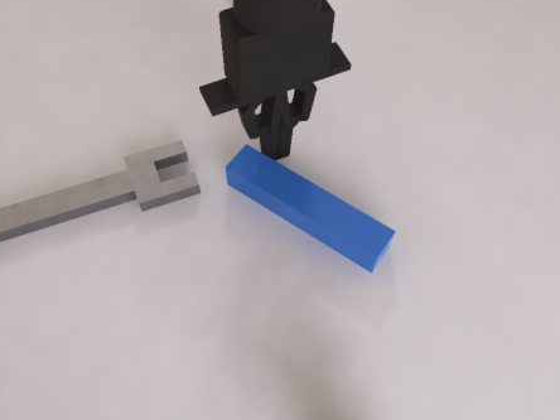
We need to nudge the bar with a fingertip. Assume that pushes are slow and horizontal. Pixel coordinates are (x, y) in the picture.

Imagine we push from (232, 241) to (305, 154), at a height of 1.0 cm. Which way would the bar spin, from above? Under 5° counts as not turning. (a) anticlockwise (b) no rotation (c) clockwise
c
